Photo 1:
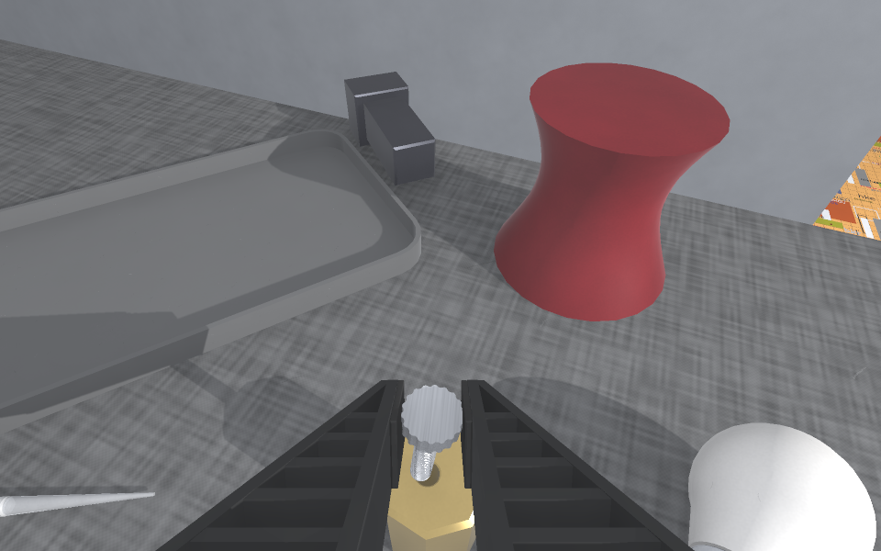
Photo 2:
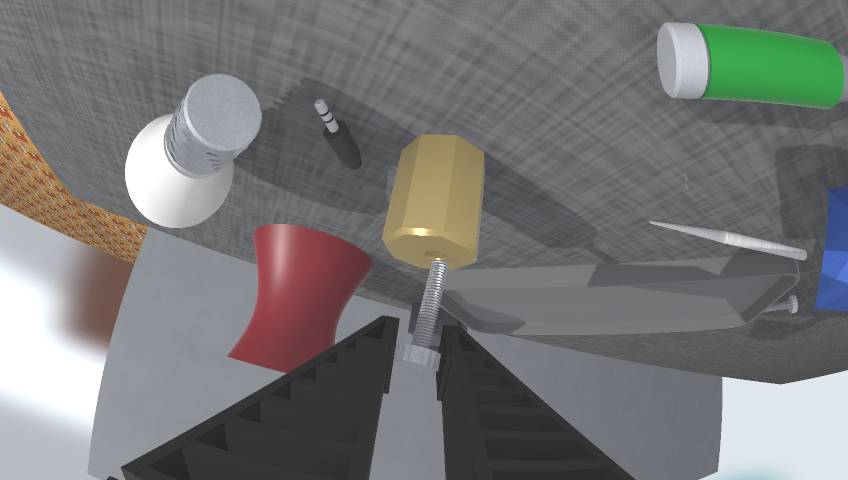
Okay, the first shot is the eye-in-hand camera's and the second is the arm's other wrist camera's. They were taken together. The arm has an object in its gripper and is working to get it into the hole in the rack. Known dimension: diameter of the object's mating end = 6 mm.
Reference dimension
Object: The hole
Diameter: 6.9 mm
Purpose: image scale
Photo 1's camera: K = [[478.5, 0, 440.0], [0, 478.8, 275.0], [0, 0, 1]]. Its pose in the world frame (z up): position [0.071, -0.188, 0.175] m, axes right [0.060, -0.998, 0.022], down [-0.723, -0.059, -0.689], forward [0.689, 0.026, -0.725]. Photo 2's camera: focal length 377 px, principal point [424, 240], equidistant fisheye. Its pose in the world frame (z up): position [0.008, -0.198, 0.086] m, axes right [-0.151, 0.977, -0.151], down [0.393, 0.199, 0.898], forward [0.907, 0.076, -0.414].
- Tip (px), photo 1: [420, 470]
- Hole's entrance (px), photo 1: [427, 473]
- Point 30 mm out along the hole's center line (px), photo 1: [427, 423]
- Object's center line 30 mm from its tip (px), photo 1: [431, 421]
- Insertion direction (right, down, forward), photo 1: [-0.02, 0.69, 0.72]
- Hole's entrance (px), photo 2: [435, 255]
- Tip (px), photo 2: [440, 264]
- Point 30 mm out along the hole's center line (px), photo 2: [422, 344]
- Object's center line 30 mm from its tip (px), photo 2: [418, 353]
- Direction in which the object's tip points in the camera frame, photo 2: [0.24, -0.88, 0.42]
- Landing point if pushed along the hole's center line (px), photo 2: [441, 255]
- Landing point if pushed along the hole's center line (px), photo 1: [420, 475]

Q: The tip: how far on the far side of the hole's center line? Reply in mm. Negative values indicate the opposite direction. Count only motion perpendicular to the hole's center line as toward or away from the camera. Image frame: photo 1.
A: -0.5

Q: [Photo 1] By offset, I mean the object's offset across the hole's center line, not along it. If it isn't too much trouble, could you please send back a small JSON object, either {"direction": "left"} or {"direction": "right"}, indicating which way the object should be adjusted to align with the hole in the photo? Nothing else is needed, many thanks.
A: {"direction": "right"}

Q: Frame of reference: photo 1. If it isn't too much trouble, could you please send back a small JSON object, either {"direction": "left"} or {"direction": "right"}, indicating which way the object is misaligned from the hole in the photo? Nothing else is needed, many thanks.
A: {"direction": "left"}

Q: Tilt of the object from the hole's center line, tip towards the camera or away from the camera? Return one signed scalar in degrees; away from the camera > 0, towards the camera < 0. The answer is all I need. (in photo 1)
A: 1

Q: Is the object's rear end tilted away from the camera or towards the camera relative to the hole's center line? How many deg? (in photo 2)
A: Towards, 1°

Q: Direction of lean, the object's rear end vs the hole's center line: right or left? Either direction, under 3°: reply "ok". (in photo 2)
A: Left
